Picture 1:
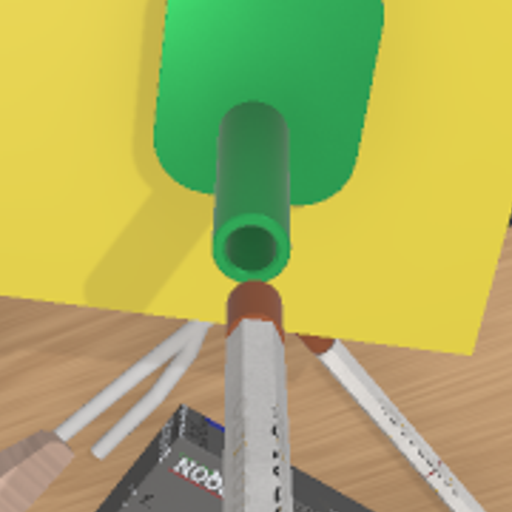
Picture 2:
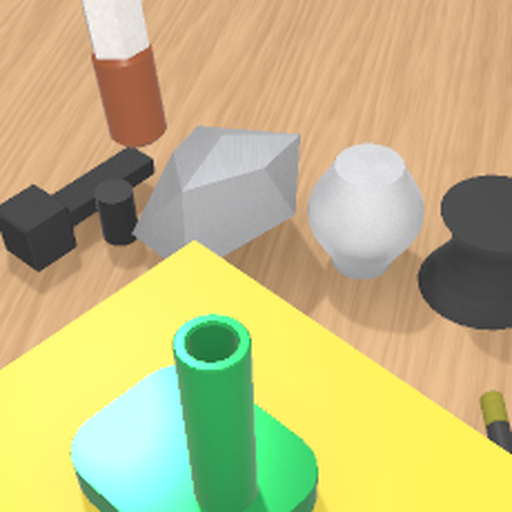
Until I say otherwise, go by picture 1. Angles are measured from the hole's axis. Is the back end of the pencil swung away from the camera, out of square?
No

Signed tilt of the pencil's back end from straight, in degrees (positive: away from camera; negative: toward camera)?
-6°

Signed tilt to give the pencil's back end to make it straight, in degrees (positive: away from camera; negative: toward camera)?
+6°

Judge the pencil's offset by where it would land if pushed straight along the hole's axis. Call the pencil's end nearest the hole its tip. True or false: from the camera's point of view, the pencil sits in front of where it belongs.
True

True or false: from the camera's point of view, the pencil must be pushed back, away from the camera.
True
